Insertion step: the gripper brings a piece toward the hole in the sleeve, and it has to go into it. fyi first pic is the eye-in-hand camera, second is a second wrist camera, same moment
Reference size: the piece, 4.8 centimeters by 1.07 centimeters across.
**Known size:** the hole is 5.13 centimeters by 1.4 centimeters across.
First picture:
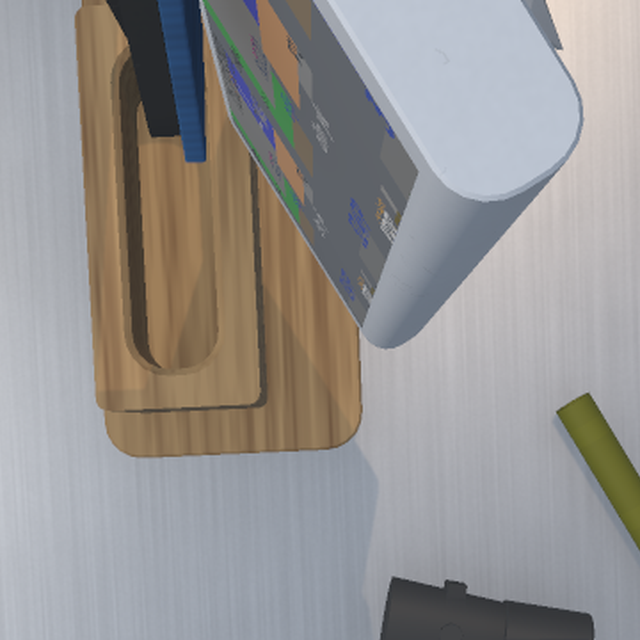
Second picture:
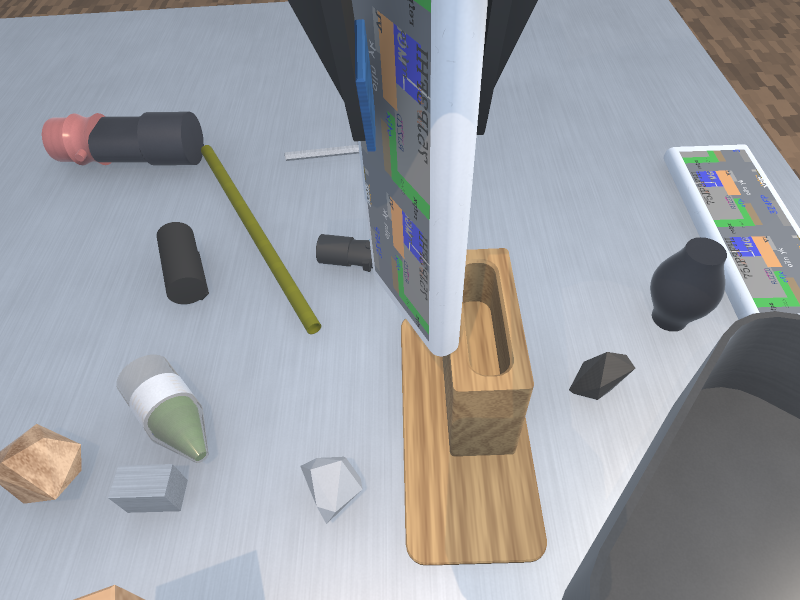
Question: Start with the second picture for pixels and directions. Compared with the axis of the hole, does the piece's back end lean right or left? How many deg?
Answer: 1° right
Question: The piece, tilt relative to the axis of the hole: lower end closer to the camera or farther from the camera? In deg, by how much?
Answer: 1° farther
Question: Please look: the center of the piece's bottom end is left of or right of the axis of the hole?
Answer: left
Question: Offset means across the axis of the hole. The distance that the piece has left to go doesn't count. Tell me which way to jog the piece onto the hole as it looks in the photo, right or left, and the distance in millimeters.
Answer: Right, 25.3 millimeters
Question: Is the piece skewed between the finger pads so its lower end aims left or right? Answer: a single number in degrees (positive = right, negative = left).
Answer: -1
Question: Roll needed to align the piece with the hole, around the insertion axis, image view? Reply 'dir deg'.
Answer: cw 30
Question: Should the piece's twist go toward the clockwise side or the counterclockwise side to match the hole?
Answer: clockwise
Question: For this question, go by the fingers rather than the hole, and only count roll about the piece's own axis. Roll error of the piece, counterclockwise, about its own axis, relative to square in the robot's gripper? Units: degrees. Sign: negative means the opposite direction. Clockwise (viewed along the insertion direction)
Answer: 30
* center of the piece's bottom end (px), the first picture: (326, 212)
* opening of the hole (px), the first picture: (168, 207)
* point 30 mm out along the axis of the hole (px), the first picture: (147, 173)
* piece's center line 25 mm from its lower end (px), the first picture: (328, 181)
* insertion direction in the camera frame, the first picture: [0.02, -0.08, 1.00]
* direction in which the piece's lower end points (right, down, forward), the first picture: [0.04, -0.06, 1.00]
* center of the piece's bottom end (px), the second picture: (413, 306)
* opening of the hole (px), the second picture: (483, 312)
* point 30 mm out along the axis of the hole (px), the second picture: (489, 256)
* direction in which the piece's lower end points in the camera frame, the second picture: [0.04, 0.61, 0.79]
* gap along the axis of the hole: 2.6 mm
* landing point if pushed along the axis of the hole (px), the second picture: (414, 310)
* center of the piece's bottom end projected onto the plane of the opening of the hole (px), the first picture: (326, 214)
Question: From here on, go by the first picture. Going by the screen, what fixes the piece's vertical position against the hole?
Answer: Bring it higher
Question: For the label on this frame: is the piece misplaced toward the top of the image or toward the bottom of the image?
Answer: Bottom
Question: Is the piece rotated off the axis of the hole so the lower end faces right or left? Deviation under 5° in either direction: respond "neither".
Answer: neither
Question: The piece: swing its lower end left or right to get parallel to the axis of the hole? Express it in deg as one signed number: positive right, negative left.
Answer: -1
